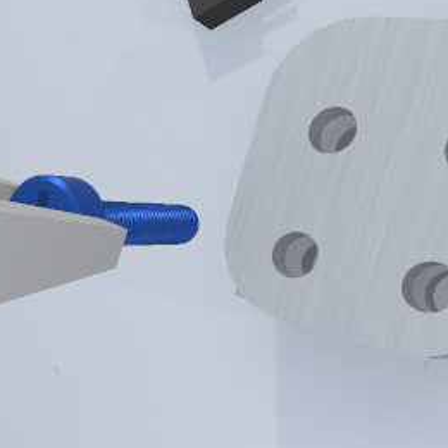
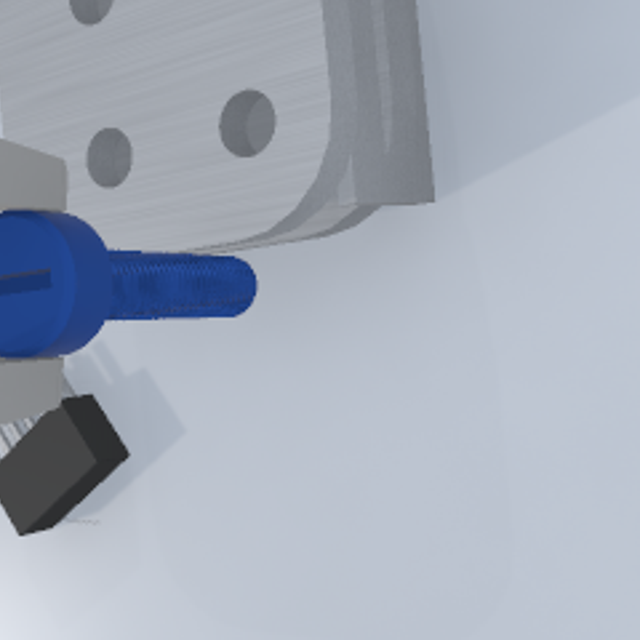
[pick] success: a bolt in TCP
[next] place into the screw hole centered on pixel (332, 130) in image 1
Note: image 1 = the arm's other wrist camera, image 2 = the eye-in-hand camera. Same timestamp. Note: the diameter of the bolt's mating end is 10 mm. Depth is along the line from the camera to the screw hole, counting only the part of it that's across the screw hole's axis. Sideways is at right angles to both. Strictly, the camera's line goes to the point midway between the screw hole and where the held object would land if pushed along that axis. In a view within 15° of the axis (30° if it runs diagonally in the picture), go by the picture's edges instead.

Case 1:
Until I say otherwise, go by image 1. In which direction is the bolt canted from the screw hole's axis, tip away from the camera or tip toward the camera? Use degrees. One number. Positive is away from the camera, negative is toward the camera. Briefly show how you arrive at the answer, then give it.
Tip at (181, 224)
20 mm back along its center line: (139, 224)
If it were straight, that would be at (139, 212)
The difference has a component of 5.1 px toward the camera
At about 3.7 px/mm, that's 5.1 / 3.7 = 1.4 mm
Its back end leans asin(1.4 / 20) = 4° that way, so its tip points away from the camera
So: +4
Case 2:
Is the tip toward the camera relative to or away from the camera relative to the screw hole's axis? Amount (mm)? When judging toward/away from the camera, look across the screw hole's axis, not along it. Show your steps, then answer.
Image 1: tip at (181, 224), screw hole at (332, 130)
Image 2: tip at (230, 286), screw hole at (109, 158)
Let g be the gap along the axis, d the offset away from image 1's camera, and s the offset downward in image 1
s ≈ 33.9 mm
In image 1 it looks 14.7 mm out along the axis: 0.41 g + 0.89 d - 0.18 s = 14.7
In image 2 it looks -20.3 mm out along the axis: 0.65 g - 0.76 s = -20.3
Solving: g = 8.4 mm, d = 19.5 mm
So: away, 19.5 mm
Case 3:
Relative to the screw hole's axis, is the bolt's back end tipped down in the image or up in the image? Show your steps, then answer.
Tip at (181, 224)
20 mm back along its center line: (139, 224)
If it were straight, that would be at (139, 212)
The difference has a component of 10.5 px down in the image
At about 4.38 px/mm, that's 10.5 / 4.38 = 2.4 mm
Its back end leans asin(2.4 / 20) = 7° that way, so its tip points up in the image
So: down
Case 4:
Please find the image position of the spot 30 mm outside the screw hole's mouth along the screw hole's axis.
(280, 96)
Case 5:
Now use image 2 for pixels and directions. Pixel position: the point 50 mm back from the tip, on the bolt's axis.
(45, 284)
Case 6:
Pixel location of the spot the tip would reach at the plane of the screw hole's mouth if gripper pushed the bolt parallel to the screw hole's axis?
(259, 284)
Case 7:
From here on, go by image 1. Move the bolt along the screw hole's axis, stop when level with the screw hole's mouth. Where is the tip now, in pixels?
(197, 228)
